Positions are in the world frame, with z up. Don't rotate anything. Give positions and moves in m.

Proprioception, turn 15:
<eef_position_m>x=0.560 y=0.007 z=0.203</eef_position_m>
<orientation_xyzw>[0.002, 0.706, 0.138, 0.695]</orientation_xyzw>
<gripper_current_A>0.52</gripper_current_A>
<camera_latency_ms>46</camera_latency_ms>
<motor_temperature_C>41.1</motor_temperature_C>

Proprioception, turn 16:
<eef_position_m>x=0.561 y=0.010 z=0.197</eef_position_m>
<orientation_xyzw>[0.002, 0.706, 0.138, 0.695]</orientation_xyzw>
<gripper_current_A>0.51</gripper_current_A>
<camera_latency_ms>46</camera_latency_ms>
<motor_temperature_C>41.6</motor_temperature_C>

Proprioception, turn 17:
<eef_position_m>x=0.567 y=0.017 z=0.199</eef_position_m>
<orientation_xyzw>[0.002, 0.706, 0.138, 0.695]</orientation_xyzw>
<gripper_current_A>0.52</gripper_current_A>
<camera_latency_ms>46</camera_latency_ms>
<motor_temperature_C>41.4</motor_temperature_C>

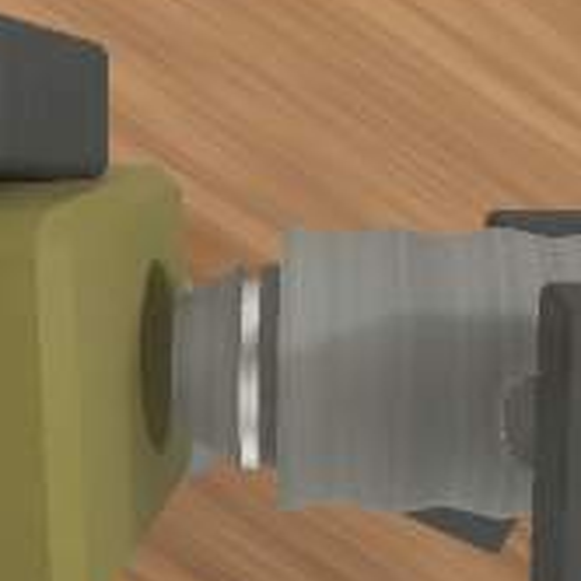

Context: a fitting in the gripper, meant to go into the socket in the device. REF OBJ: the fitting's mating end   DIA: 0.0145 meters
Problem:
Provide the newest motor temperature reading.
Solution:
41.4 C
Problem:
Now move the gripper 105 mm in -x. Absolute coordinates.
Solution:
x=0.462 y=0.017 z=0.199
